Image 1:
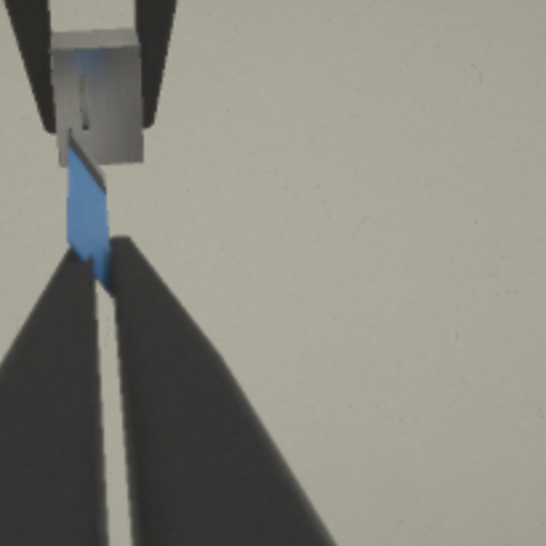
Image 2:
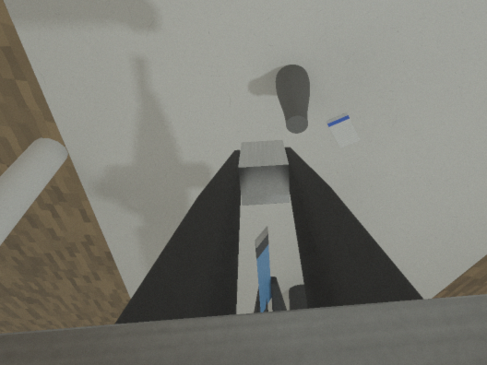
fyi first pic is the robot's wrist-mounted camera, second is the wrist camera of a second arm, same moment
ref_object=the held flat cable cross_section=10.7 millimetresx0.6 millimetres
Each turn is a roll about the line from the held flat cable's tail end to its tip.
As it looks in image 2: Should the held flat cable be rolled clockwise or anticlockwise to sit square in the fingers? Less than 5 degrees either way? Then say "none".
Anticlockwise

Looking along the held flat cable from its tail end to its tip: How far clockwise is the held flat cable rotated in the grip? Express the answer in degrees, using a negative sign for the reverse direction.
-31

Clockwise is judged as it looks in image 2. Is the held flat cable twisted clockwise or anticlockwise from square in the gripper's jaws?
Clockwise

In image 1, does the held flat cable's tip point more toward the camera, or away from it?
Away

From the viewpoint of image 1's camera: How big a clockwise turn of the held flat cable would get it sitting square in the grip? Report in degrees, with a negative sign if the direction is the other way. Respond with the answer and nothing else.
31
